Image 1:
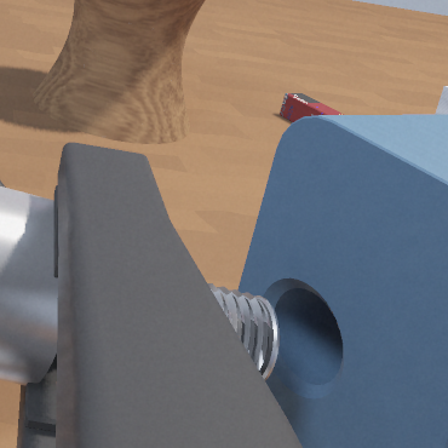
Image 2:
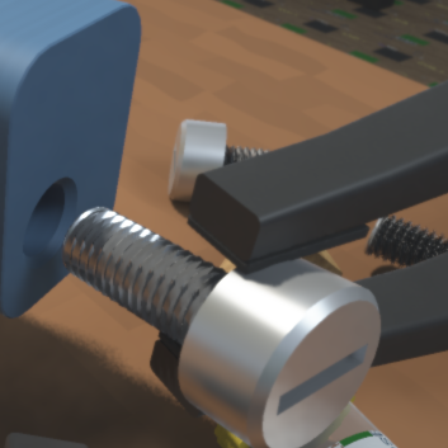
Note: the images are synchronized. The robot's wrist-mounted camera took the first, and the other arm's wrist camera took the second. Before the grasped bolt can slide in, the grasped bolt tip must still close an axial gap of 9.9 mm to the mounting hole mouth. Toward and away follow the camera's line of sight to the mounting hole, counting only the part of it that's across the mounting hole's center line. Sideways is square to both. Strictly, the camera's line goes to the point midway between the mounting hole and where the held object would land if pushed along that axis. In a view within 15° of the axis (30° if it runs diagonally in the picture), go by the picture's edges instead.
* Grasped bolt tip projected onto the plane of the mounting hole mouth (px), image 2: [50, 223]
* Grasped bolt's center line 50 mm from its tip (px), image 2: [286, 357]

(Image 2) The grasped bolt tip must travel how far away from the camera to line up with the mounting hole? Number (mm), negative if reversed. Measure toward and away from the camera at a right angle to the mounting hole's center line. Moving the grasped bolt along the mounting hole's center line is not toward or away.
0.5
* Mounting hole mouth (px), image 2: [51, 223]
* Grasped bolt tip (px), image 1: [257, 341]

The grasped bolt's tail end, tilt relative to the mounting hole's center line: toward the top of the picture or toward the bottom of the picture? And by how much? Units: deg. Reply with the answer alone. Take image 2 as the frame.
Down, 5.2 deg

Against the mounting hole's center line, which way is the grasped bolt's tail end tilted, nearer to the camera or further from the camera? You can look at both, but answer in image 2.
Nearer

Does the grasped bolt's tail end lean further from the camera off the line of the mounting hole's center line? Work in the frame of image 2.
No
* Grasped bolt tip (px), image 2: [89, 240]
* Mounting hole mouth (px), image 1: [298, 337]
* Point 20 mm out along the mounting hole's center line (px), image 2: [132, 259]
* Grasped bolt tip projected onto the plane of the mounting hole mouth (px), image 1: [297, 334]
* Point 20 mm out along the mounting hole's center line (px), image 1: [215, 352]
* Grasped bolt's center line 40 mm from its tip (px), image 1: [52, 292]

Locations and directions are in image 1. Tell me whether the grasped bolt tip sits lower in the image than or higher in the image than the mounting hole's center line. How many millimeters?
Higher, 0.5 mm
